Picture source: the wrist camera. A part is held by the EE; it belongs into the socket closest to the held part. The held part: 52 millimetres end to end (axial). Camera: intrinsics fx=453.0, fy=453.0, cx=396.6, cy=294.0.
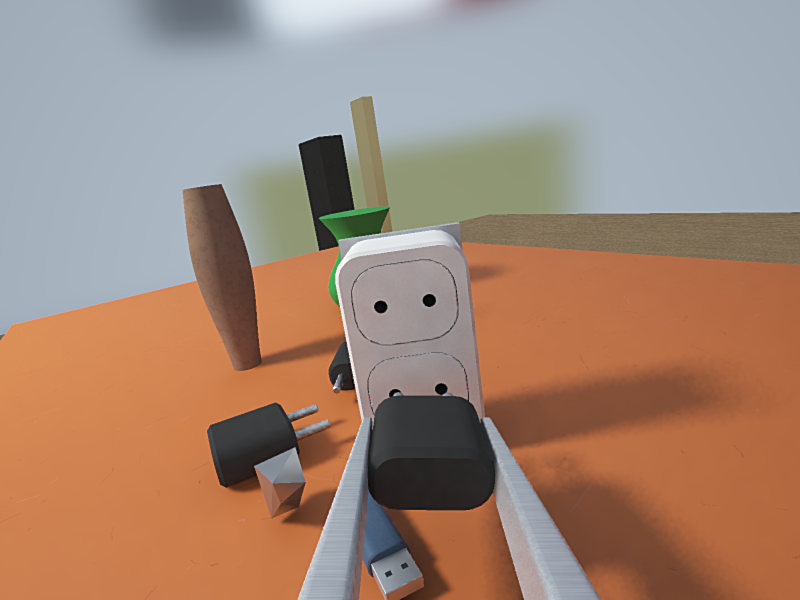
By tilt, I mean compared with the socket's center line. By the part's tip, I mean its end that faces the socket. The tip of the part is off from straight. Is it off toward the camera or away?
away

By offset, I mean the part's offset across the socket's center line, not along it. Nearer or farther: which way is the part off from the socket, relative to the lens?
Nearer

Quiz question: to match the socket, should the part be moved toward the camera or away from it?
Away from it

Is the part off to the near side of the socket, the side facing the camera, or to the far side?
near

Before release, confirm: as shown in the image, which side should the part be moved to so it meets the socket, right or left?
Left

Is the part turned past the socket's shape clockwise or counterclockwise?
clockwise
